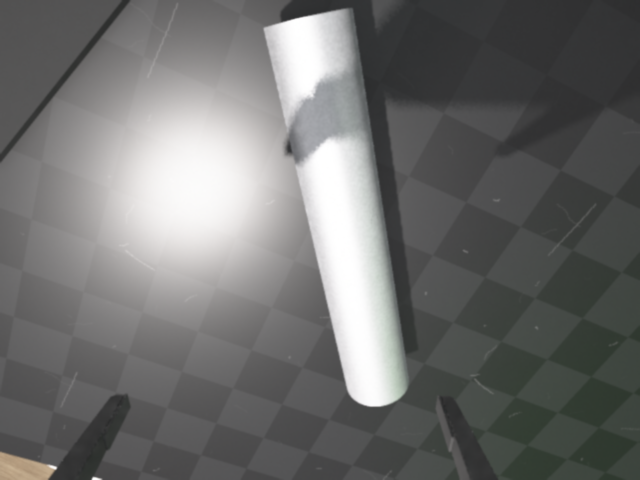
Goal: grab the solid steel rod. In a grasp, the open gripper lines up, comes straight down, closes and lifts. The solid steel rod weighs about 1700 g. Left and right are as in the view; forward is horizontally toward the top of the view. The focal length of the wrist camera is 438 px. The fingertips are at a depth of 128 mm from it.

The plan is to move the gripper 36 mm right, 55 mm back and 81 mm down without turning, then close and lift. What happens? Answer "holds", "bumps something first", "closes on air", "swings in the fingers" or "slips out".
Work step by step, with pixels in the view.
Open fingertips: (281, 360) and (456, 360)
Their height above the table: 44 mm
Way in: clear.
Between the pads: nothing. They close 6 mm short of it.
Answer: closes on air

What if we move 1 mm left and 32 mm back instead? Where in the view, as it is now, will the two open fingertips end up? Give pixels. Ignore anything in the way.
(145, 474) and (422, 475)

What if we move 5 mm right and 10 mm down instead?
(158, 375) and (445, 376)

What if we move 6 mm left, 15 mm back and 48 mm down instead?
(167, 338) and (388, 339)

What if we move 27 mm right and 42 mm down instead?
(243, 315) and (479, 317)

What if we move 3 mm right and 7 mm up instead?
(129, 419) and (452, 420)

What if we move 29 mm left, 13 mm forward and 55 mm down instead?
(105, 268) and (333, 269)

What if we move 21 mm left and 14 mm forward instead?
(45, 361) and (367, 363)
